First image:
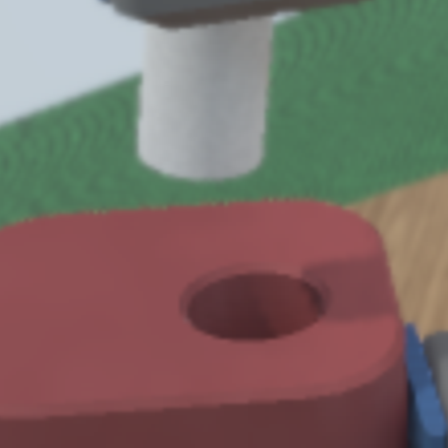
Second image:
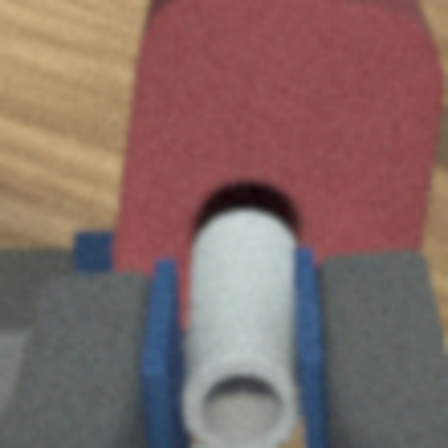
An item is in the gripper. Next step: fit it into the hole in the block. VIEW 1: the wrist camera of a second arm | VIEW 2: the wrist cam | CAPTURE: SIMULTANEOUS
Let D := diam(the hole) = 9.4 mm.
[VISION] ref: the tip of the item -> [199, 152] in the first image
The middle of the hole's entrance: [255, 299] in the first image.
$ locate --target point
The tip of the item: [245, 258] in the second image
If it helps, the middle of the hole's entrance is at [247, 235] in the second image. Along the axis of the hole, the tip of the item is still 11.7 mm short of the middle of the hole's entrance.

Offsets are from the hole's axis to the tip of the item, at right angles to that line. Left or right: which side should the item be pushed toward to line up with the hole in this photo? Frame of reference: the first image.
right
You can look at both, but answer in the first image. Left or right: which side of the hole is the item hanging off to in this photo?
left
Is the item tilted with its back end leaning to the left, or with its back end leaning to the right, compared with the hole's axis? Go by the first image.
right
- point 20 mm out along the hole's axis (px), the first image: [239, 29]
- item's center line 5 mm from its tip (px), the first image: [205, 82]
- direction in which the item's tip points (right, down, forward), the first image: [-0.08, 0.96, 0.28]
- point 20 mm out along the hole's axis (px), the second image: [247, 345]
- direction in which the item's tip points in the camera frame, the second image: [-0.03, -0.28, 0.96]
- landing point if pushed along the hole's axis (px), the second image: [245, 200]
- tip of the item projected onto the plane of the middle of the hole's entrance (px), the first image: [210, 307]
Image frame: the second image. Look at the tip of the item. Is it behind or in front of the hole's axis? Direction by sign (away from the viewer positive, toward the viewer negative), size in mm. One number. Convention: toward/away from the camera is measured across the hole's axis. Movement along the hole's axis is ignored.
-3.1
